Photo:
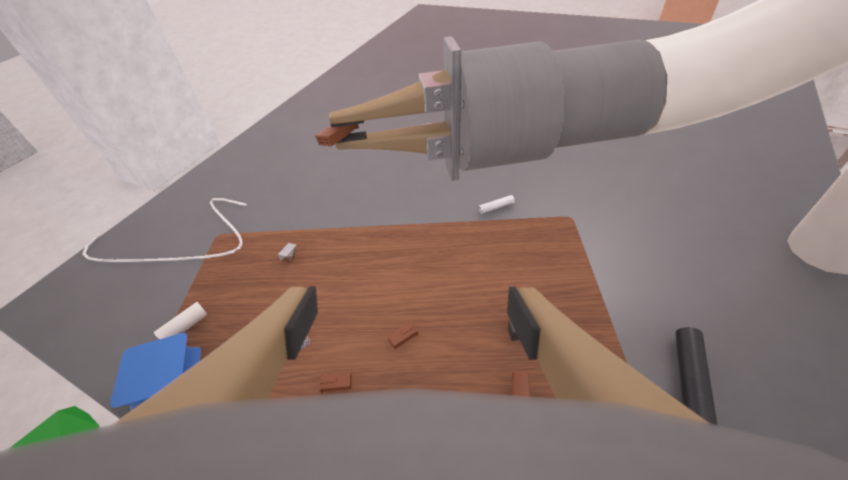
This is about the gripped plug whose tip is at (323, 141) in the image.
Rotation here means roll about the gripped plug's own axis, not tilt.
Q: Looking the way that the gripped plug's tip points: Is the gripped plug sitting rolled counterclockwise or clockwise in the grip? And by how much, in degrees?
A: clockwise, 12°

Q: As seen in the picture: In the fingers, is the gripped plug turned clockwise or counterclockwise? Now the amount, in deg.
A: counterclockwise, 12°

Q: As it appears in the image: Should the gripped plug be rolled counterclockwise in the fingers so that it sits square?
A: no

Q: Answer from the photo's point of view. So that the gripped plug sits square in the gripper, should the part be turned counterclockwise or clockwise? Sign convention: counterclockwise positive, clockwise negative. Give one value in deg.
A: -12
